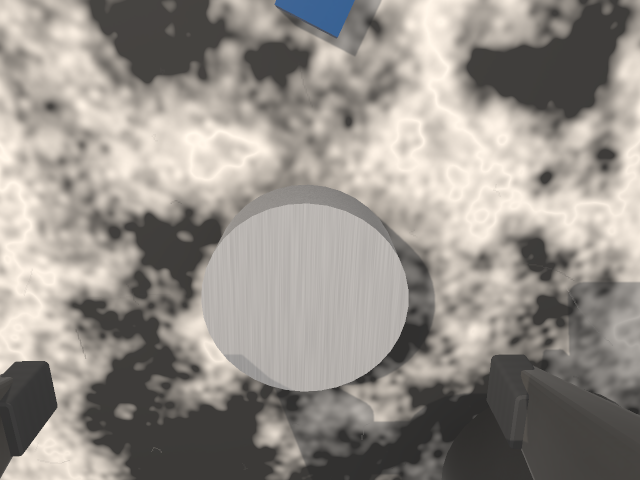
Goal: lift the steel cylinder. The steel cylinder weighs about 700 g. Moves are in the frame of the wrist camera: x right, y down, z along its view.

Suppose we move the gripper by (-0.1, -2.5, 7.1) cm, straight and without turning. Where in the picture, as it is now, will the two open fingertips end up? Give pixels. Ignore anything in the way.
(154, 259) and (421, 255)

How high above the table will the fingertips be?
0.7 cm

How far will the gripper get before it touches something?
All the way

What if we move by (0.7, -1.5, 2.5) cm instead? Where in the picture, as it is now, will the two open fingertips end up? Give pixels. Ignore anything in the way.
(130, 301) and (486, 296)

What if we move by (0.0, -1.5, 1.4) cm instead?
(83, 307) and (470, 302)

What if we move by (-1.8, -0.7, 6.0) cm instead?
(92, 314) and (375, 311)

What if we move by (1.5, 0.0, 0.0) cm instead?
(121, 384) and (554, 378)

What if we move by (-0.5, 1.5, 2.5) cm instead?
(83, 414) and (438, 409)

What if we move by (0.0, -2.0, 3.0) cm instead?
(111, 280) and (452, 276)
